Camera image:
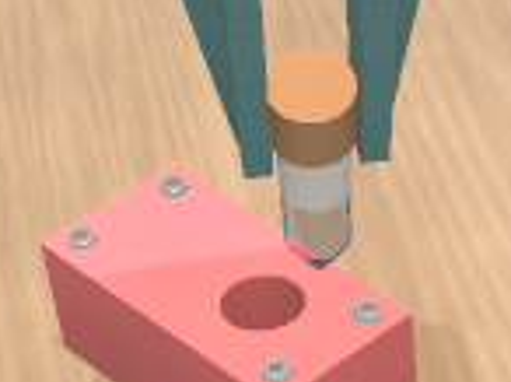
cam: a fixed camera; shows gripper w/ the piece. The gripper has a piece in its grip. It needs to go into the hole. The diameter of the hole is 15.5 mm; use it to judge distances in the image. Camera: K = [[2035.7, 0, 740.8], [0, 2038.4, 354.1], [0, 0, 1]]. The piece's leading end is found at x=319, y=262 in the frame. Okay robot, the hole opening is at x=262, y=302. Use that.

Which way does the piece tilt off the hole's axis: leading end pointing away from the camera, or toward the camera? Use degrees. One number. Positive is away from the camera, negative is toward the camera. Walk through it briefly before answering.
If it were straight, the piece would be seen about 50° from end-on
It's seen about 31° from end-on
Its tail end leans 50 - 31 = 19° toward the camera, so its leading end points away from the camera
So: 19
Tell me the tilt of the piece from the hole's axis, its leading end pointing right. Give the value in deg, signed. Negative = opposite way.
-1
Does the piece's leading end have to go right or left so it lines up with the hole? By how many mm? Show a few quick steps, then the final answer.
Leading end at x=319, y=262, hole at x=262, y=302
Gap along the axis ≈ 6.4 mm
Pushed straight in, it lands at x=322, y=289
Its miss has a component of 61.1 px right
Scale that way ≈ 5.56 px/mm
Offset = 61.1 / 5.56 = 11.0 mm
So: left, 11.0 mm
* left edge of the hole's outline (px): x=219, y=307
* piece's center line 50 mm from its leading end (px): x=311, y=102
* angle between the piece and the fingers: 0 degrees
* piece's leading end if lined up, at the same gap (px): x=259, y=276
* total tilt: 19 degrees
